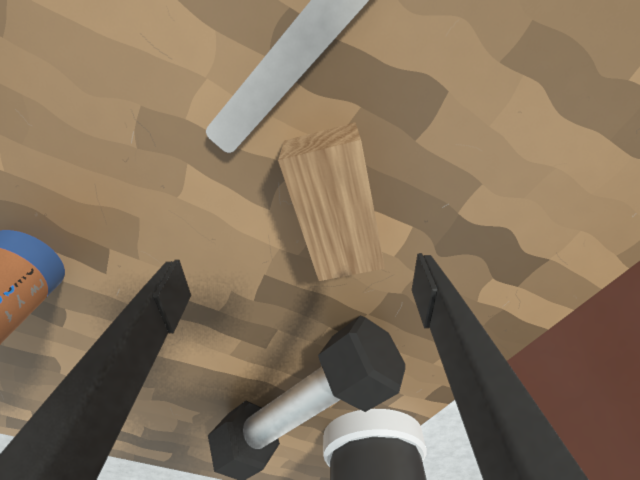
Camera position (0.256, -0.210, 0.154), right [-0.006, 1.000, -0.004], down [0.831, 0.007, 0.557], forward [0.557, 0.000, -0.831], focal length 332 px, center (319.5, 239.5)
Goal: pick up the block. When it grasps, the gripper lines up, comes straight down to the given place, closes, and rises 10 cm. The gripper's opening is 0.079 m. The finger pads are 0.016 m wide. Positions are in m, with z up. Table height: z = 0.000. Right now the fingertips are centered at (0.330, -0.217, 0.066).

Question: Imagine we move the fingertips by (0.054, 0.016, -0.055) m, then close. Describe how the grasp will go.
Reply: The fingers miss it, and close on air.

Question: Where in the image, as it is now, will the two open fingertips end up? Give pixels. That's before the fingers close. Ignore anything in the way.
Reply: (266, 287) and (403, 284)

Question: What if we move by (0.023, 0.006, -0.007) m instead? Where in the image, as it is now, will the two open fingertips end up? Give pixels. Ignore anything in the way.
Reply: (220, 309) and (416, 305)

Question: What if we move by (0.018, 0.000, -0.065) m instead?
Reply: (234, 225) and (380, 221)

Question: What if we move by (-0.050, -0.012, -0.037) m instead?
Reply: (158, 102) and (379, 94)

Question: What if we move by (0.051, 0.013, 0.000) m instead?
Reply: (241, 367) and (424, 364)
